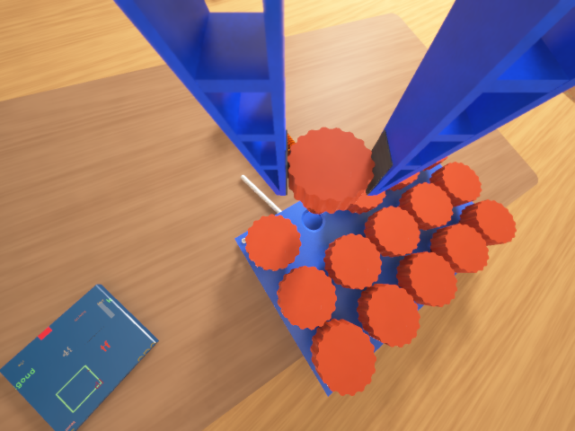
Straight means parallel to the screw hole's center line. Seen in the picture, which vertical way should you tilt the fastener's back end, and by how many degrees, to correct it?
Down, 3°
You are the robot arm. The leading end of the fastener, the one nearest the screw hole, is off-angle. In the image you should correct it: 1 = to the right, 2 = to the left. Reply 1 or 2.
2
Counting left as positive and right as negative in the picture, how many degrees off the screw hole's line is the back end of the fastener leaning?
9°
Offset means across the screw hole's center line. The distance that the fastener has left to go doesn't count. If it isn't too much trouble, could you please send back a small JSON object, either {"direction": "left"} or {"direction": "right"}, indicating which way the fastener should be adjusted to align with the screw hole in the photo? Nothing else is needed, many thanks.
{"direction": "right"}
